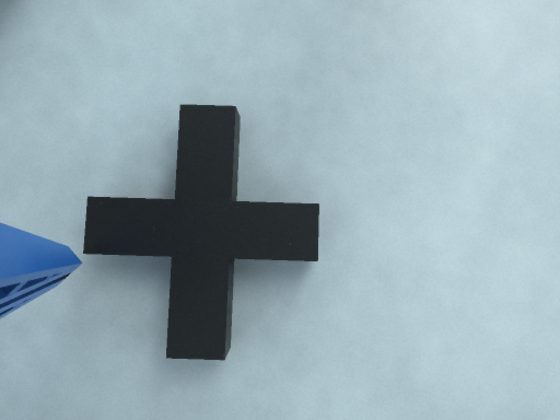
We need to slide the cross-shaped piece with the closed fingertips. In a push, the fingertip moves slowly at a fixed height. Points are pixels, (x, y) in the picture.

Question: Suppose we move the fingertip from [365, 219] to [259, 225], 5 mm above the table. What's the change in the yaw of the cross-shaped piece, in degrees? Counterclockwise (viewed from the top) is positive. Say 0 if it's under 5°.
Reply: 0
